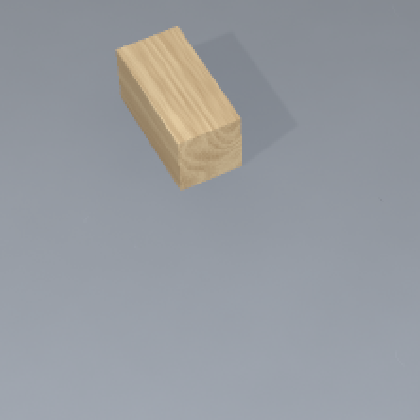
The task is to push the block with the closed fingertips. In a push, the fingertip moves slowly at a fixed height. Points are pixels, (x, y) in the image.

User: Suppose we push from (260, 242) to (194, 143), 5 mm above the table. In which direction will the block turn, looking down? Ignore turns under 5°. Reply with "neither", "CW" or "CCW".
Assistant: neither
